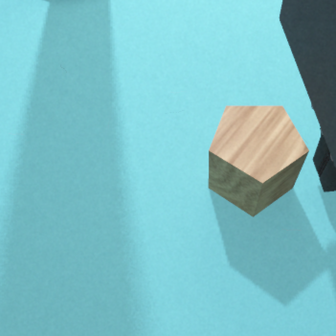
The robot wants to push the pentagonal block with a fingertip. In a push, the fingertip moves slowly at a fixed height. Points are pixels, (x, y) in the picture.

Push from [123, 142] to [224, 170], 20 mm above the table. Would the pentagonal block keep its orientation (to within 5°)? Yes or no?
No

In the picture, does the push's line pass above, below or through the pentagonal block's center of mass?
Below it

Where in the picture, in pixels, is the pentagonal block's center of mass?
[253, 158]
